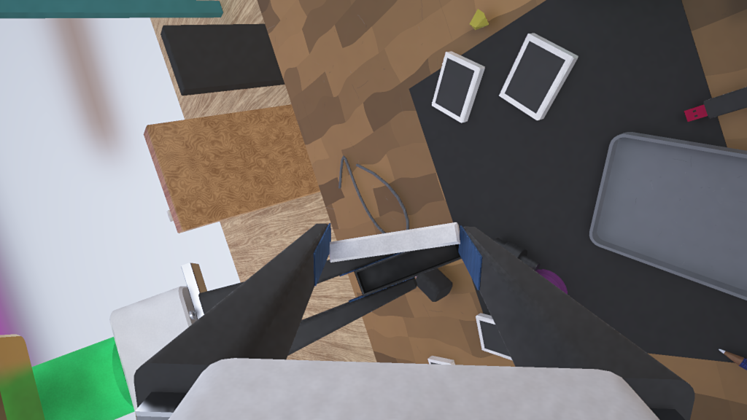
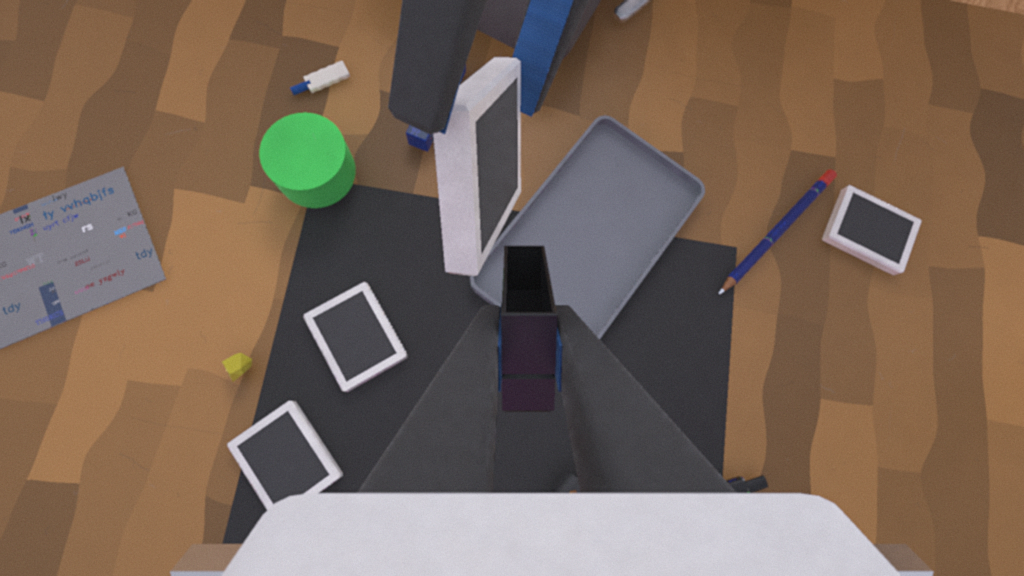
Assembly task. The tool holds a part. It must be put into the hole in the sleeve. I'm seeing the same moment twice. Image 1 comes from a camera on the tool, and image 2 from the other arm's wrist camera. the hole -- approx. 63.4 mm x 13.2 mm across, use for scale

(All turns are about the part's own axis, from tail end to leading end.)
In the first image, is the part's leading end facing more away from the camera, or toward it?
away
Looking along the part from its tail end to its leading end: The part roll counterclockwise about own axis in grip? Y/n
yes
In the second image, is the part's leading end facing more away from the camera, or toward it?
away
